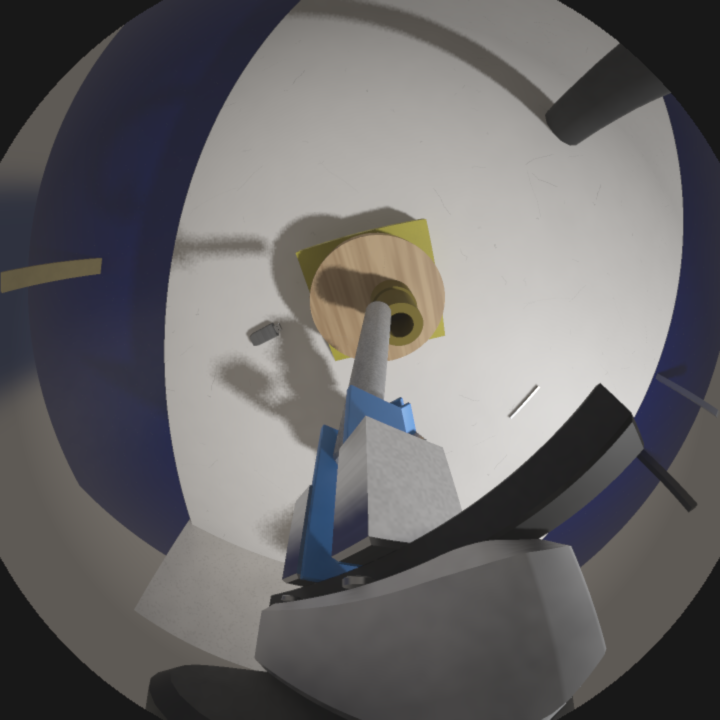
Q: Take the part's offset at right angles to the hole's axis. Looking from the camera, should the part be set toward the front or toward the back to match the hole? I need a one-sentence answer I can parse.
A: It should be set toward the back.
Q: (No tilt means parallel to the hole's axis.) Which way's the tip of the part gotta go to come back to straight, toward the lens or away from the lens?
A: Away
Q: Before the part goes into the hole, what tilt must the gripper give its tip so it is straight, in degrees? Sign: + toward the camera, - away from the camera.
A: -7°
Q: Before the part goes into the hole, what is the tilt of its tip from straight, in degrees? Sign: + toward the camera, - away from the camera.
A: +7°
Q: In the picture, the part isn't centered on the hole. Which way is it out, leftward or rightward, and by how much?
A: Leftward, 11 mm
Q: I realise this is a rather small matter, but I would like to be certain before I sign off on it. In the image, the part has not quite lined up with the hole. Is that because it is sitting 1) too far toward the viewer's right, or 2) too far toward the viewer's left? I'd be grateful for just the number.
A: 2
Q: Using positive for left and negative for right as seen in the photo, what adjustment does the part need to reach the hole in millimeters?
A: -11 mm
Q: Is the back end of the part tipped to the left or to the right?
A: left
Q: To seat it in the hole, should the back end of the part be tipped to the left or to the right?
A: right
